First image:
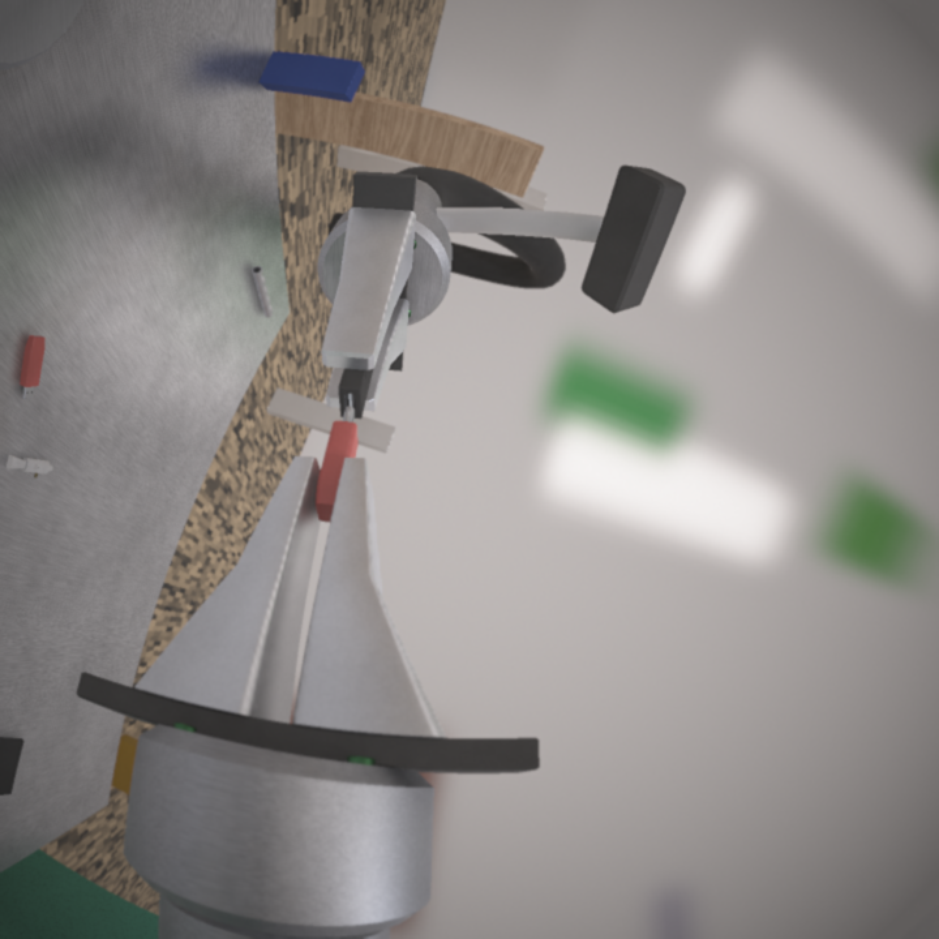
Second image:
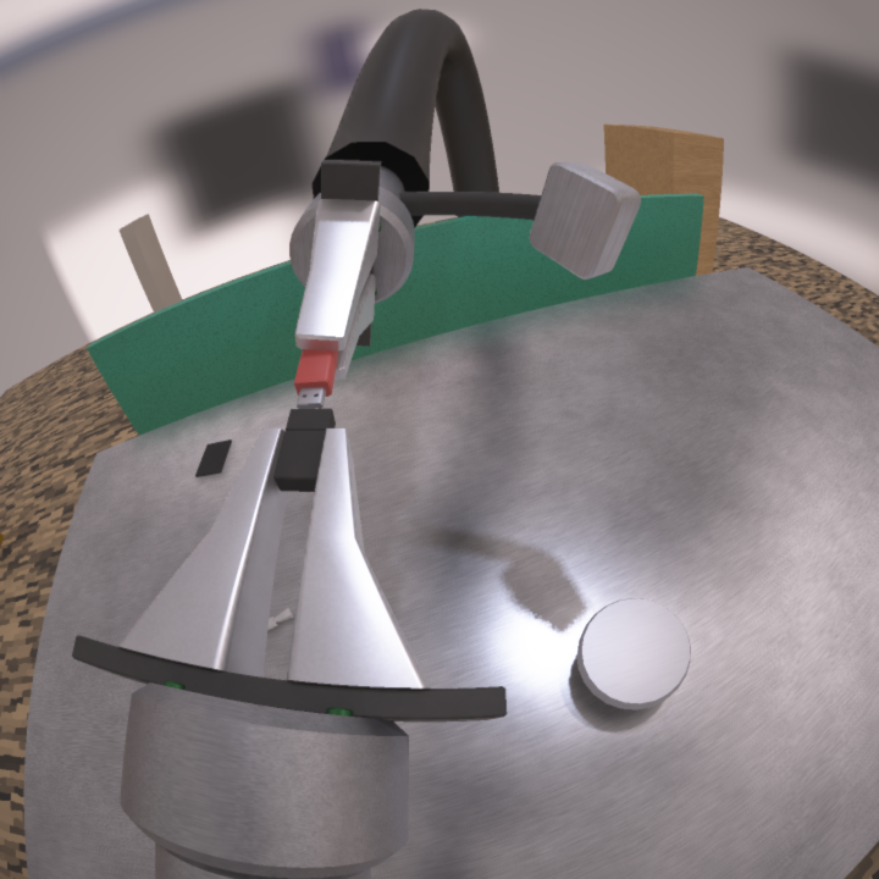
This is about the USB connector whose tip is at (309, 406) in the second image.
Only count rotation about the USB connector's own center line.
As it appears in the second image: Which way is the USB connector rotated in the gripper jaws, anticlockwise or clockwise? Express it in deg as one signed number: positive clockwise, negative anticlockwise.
-8

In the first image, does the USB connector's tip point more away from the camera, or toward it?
away
